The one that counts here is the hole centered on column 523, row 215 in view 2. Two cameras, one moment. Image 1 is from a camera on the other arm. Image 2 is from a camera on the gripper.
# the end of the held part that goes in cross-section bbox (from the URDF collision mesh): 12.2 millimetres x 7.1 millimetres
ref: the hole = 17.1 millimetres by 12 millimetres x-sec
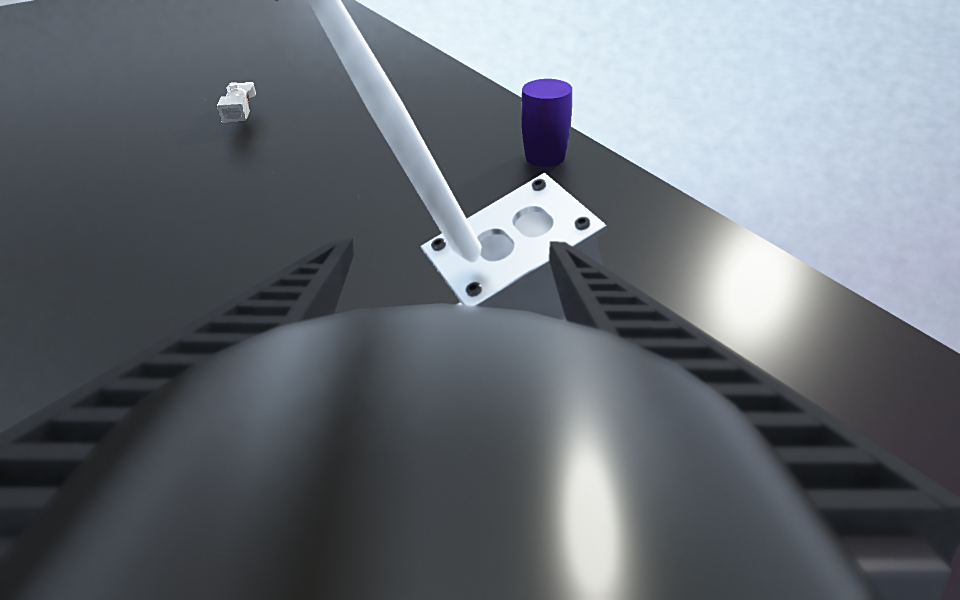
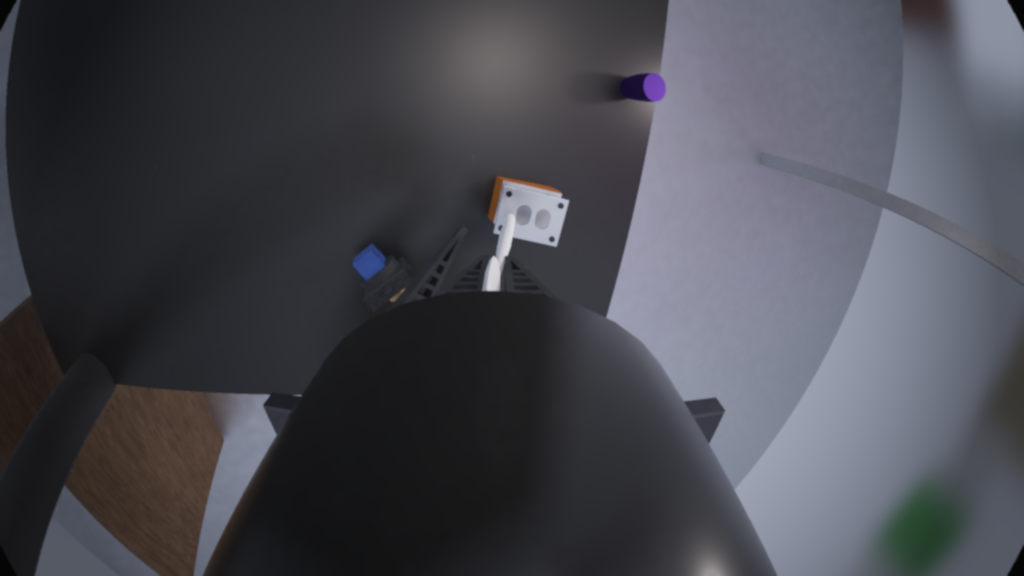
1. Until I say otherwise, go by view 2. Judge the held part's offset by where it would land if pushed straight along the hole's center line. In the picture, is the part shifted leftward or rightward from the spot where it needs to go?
It's shifted leftward.
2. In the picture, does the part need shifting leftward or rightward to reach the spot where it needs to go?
It needs shifting rightward.
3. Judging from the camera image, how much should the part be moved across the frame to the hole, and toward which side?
11 mm toward the right
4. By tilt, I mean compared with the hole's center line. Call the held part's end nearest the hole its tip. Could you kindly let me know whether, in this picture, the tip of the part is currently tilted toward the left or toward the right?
The tip is tilted toward the right.
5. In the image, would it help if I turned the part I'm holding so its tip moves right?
No
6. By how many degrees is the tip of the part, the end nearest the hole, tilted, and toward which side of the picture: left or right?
5° to the right
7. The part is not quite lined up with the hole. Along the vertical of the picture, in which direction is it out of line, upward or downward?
Downward
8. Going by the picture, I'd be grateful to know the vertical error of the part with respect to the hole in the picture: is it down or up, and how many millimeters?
Down, 3 mm
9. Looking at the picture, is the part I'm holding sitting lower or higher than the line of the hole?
lower
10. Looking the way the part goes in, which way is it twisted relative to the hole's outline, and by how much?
Counterclockwise, 11°
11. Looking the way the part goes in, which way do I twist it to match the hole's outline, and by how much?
Clockwise, 11°
